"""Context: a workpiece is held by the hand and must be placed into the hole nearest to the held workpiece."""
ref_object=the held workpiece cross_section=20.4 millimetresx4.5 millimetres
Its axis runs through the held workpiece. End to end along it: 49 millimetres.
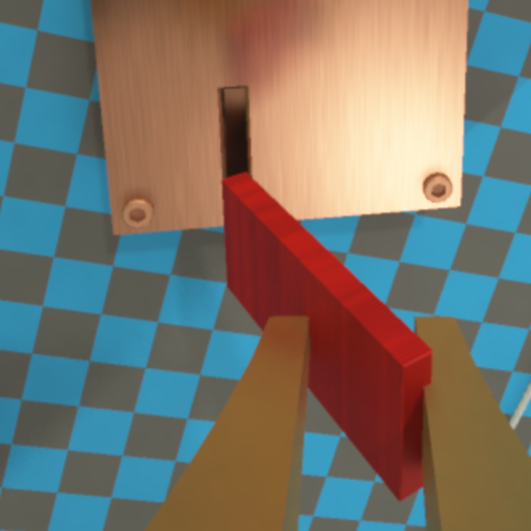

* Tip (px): (235, 229)
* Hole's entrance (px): (235, 136)
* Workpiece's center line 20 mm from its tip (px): (295, 295)
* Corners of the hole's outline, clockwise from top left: (220, 90), (245, 89), (249, 180), (225, 182)
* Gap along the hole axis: 33.3 mm
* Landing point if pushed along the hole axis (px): (235, 136)
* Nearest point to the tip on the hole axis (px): (235, 228)
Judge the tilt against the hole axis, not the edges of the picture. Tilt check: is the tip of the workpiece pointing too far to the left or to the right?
left
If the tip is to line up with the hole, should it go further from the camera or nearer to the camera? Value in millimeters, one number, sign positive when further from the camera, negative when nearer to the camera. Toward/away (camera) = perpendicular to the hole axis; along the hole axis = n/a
-0.1
